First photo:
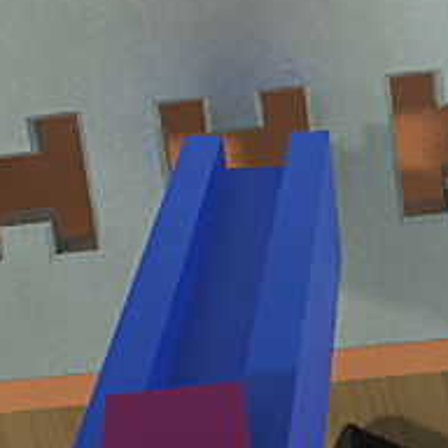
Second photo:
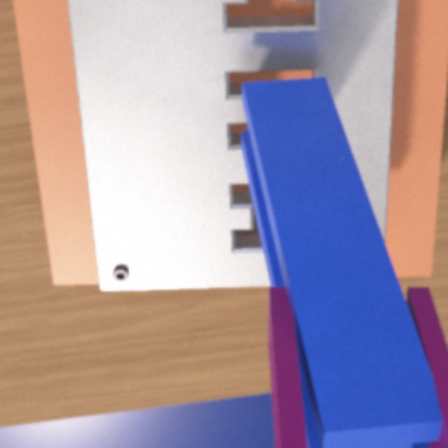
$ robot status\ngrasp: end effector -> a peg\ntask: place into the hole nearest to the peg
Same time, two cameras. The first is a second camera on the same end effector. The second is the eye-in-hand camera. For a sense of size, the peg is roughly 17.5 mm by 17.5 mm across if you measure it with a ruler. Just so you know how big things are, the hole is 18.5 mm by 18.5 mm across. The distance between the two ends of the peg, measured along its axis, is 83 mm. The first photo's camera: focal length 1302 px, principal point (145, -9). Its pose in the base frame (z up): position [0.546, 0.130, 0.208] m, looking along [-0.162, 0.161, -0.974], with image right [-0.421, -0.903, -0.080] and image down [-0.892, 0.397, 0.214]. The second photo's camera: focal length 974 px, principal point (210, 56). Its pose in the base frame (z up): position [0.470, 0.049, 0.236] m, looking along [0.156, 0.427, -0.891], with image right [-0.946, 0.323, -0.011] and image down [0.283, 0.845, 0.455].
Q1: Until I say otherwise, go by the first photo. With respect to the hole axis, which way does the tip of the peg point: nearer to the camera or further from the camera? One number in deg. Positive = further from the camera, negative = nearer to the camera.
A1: -8

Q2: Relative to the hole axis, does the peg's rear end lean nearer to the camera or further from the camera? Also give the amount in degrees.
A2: further, 8°

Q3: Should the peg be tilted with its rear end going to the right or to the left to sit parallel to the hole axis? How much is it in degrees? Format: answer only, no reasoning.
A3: right, 6°

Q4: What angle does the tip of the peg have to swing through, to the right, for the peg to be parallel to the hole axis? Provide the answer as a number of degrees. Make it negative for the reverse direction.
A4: -6

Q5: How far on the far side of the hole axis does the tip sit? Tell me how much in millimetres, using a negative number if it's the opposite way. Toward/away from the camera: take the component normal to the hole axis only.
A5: 1.6

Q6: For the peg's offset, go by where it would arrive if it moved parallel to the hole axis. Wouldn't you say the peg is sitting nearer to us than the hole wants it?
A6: No

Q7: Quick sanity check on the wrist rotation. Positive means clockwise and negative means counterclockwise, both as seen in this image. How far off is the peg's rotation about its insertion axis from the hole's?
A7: 2°

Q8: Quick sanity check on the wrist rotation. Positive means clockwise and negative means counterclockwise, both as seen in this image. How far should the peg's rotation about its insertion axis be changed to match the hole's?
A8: -2°
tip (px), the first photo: (264, 197)
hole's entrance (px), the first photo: (240, 168)
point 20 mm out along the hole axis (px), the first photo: (238, 230)
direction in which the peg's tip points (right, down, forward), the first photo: [0.19, -0.34, 0.92]
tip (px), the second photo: (282, 113)
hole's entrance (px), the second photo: (272, 110)
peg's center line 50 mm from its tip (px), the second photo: (332, 291)
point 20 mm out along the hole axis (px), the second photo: (276, 160)
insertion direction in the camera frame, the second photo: [0.01, -0.45, 0.89]
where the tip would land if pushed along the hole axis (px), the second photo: (280, 99)
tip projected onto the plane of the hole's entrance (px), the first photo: (263, 180)

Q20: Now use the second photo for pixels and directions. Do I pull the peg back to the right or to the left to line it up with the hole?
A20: left

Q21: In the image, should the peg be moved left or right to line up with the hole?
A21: Left
